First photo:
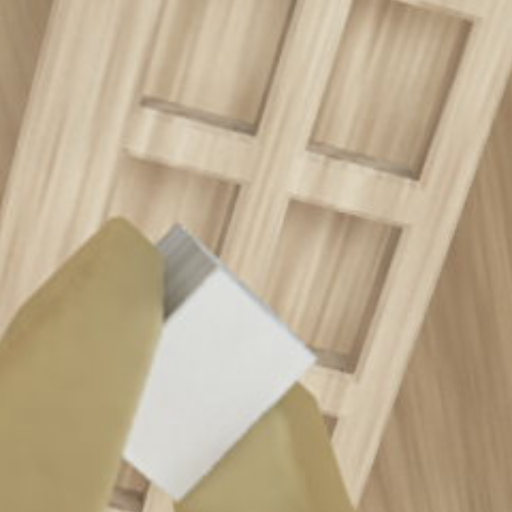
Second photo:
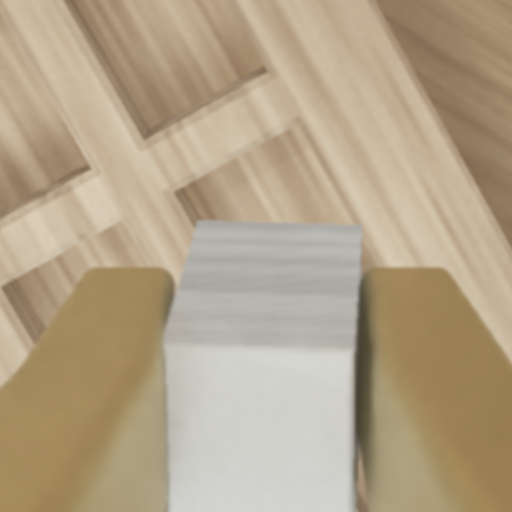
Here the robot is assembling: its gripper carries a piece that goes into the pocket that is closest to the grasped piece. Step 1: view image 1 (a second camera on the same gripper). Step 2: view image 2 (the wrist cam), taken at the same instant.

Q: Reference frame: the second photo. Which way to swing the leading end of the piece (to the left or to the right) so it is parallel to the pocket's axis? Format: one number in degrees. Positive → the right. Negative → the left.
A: -4
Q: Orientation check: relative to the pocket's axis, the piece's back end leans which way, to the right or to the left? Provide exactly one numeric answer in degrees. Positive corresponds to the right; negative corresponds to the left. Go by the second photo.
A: -4
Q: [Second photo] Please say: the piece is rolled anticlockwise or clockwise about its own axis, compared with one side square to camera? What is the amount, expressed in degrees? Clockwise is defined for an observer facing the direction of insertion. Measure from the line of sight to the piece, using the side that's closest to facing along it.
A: anticlockwise, 8°
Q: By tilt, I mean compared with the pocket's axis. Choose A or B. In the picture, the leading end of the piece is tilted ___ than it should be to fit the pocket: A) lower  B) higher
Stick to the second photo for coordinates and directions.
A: B
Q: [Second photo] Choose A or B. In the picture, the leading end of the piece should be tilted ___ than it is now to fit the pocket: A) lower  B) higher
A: A
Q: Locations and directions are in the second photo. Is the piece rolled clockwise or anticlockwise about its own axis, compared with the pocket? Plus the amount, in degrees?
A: clockwise, 29°
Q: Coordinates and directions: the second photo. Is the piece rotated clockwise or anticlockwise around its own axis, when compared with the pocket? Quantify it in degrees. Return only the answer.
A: clockwise, 29°
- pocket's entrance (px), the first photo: [161, 247]
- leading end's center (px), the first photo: [159, 328]
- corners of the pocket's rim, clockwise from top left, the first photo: [125, 155], [241, 186], [196, 336], [83, 307]
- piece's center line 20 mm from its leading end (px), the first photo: [195, 383]
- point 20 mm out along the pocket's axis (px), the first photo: [159, 303]
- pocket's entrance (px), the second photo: [283, 244]
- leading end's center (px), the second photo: [280, 325]
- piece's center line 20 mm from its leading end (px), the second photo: [260, 457]
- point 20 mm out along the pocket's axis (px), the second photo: [282, 299]
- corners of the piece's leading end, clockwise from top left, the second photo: [198, 218], [362, 223], [360, 428], [203, 422]
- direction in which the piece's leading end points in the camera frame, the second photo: [0.08, -0.32, 0.94]
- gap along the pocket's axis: 28 mm
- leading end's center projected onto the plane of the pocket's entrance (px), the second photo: [282, 245]
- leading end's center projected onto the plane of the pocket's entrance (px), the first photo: [162, 248]
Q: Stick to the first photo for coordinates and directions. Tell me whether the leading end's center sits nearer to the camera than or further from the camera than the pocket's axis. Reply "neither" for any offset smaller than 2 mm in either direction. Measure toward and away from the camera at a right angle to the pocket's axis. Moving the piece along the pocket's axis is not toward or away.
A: neither
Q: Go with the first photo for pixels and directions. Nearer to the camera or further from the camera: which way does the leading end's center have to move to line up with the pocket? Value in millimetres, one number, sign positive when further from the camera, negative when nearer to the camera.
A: 0
